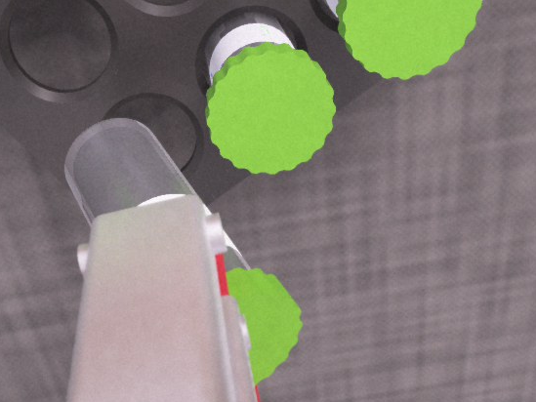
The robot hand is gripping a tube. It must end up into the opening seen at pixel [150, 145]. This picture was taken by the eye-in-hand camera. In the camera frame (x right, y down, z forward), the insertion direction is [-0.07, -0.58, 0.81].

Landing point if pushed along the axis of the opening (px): (117, 111)
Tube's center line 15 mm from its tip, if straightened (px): (107, 191)
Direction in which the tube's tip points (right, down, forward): [-0.43, -0.64, 0.63]

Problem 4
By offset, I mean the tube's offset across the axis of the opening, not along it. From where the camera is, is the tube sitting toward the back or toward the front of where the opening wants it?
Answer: front

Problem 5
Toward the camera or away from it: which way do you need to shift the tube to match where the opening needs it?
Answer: Away
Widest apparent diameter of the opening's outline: 93 px
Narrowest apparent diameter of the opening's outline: 85 px
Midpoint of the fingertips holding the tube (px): (204, 311)
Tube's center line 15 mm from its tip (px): (134, 197)

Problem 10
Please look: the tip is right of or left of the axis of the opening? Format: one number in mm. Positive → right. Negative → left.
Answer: -9.3
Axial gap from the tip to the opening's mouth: 29.1 mm
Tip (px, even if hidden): (111, 159)
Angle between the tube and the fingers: 23°
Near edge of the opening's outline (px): (154, 100)

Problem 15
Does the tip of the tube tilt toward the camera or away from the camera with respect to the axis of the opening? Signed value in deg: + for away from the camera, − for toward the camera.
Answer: -7

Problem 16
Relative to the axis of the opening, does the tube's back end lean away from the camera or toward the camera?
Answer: Away
